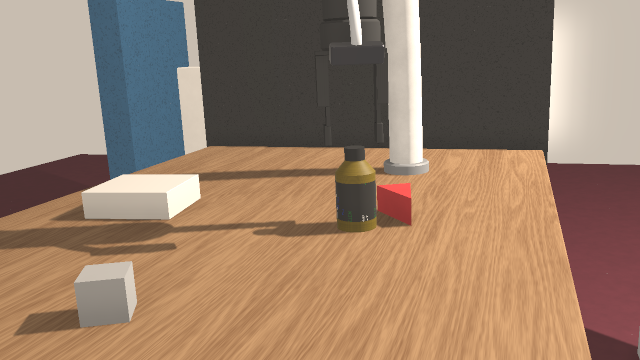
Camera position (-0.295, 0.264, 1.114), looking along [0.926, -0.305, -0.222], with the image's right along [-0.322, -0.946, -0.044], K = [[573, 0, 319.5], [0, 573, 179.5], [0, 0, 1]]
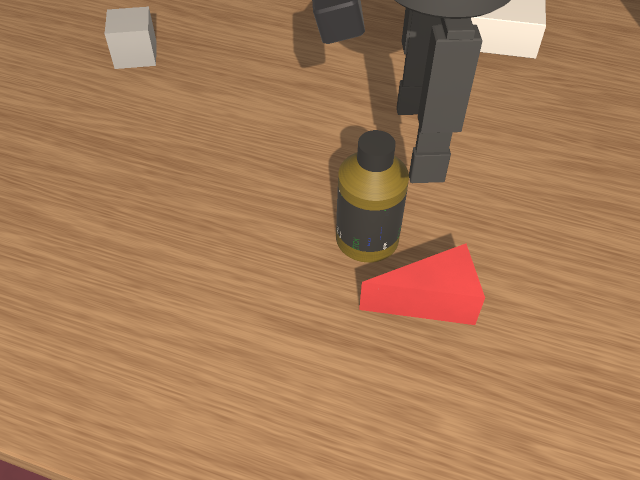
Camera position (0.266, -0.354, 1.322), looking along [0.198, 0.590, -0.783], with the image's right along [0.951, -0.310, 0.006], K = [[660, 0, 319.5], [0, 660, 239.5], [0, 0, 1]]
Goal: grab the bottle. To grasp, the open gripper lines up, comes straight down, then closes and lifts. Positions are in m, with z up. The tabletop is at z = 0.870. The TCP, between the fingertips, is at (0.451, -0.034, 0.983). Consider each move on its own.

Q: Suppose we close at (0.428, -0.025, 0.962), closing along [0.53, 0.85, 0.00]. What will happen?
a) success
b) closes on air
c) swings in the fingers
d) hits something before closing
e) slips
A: a

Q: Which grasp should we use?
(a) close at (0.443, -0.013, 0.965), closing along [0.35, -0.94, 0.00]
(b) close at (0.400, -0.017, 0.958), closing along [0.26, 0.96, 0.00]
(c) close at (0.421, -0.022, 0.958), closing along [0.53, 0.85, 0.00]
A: (c)

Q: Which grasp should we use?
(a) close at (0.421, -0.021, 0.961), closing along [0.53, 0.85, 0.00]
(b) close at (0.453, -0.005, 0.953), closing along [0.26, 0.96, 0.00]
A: (a)

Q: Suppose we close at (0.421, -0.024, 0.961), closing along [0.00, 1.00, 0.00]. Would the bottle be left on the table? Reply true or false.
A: false

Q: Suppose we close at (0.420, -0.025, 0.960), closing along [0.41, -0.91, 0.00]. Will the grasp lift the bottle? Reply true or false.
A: true

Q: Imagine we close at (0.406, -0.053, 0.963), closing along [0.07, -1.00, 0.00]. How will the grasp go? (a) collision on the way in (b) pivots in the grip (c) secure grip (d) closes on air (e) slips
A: a

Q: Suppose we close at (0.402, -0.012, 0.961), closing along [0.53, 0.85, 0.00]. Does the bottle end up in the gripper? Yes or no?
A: No

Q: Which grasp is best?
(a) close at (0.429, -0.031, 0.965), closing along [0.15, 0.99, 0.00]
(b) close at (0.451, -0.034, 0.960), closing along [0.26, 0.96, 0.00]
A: (a)
